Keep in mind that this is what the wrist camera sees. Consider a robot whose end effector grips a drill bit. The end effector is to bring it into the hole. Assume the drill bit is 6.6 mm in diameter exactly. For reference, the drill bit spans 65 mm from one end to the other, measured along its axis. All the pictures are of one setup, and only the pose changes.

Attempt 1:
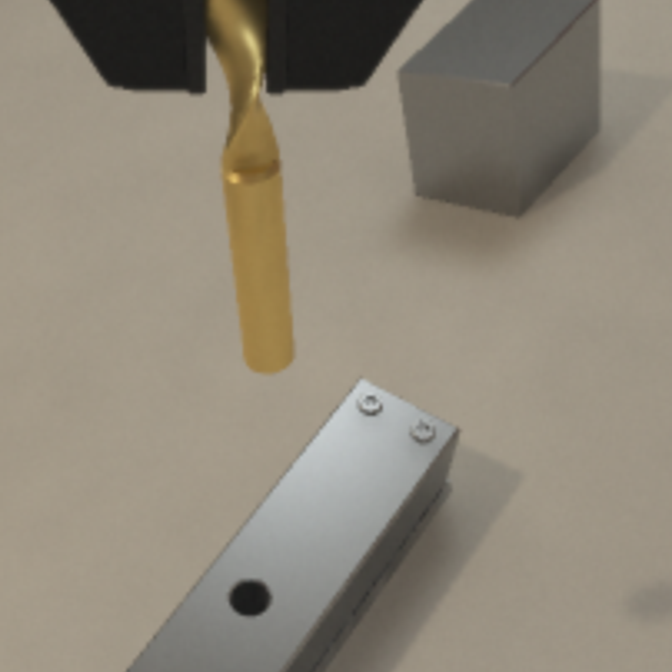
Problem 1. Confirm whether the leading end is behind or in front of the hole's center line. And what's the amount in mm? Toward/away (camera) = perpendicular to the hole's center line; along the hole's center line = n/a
2.8 mm behind

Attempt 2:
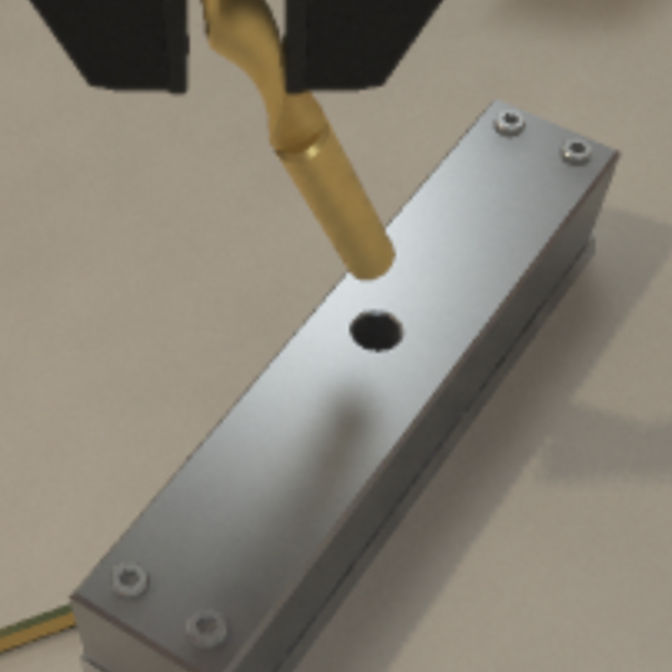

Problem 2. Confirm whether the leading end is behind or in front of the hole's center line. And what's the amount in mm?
0.7 mm behind

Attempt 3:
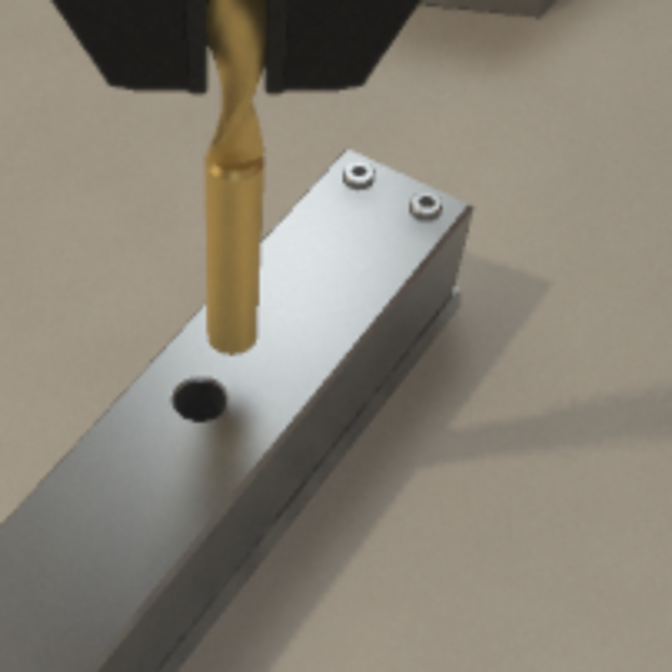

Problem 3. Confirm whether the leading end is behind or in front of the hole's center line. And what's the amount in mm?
4.5 mm behind

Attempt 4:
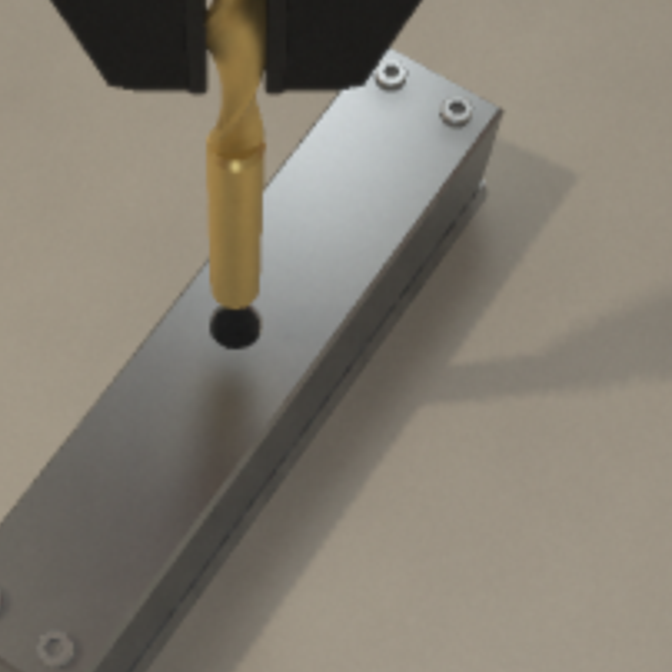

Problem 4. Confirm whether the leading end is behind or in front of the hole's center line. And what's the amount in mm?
0.0 mm

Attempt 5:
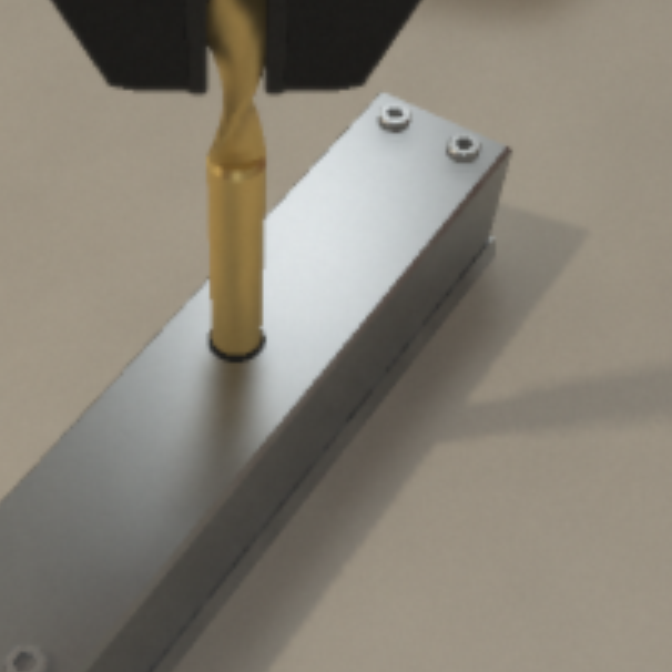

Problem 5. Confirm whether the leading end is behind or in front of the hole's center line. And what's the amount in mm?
0.0 mm

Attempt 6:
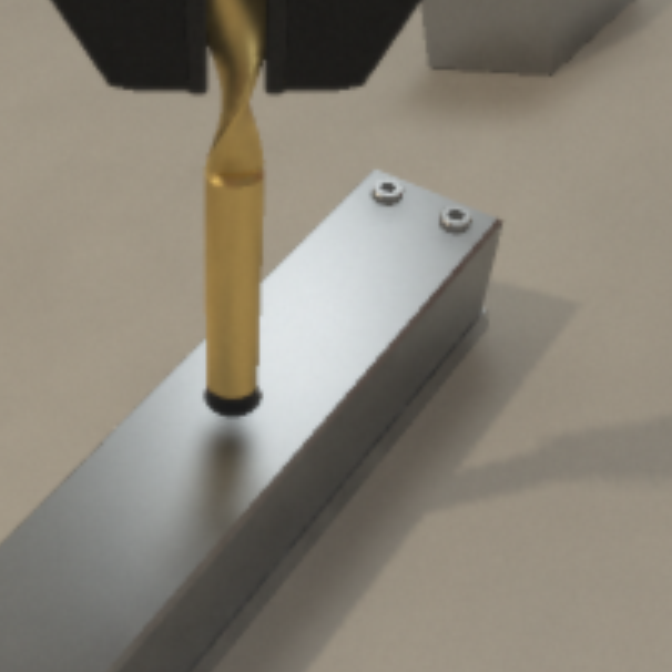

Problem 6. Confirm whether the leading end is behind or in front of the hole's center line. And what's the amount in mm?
2.8 mm in front

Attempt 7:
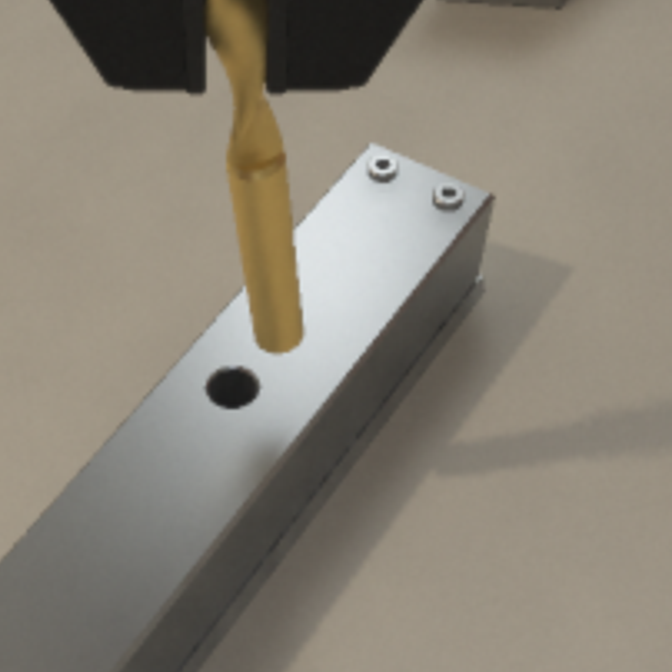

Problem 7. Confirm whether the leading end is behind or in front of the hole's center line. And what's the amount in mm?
0.9 mm in front

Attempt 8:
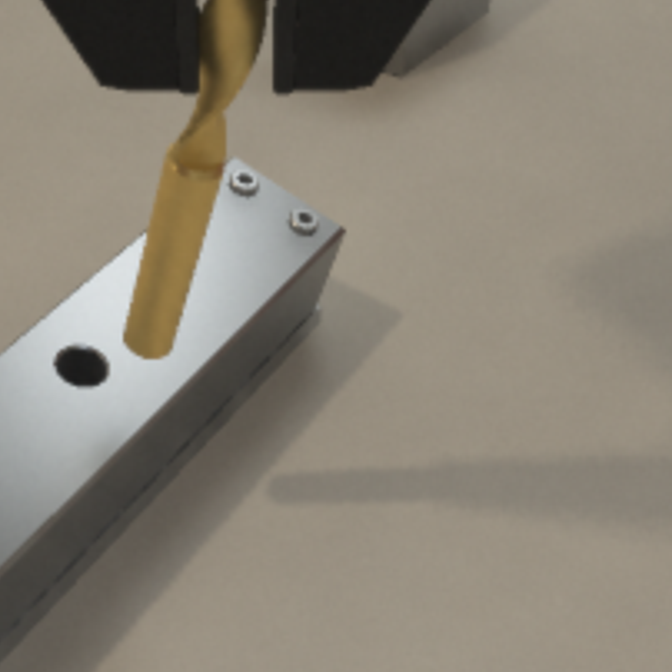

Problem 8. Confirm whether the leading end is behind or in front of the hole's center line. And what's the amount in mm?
3.1 mm in front
